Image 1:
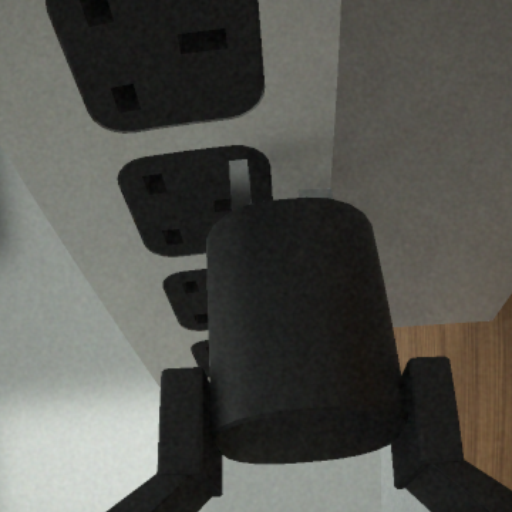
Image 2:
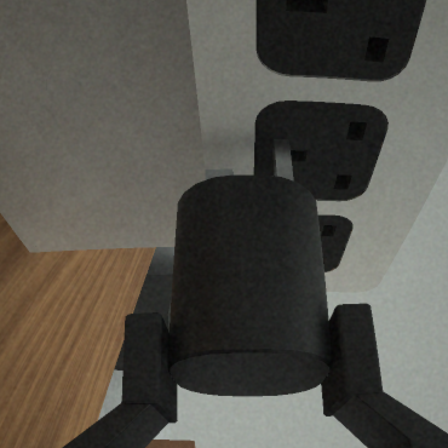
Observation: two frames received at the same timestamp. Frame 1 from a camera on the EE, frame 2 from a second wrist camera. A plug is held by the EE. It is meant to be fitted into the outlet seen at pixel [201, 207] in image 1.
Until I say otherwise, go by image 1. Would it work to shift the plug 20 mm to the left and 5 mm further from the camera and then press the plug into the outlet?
Yes. It's already straight, so go ahead.
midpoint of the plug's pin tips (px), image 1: [283, 195]
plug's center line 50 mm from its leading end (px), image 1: [305, 389]
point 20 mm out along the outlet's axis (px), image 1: [202, 273]
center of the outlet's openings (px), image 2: [317, 156]
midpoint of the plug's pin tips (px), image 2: [245, 172]
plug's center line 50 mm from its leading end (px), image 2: [249, 334]
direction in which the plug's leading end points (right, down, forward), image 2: [0.02, -0.93, 0.36]
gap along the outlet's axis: 2 mm
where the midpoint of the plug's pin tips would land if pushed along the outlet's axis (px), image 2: [245, 166]
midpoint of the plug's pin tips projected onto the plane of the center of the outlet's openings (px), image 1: [282, 188]
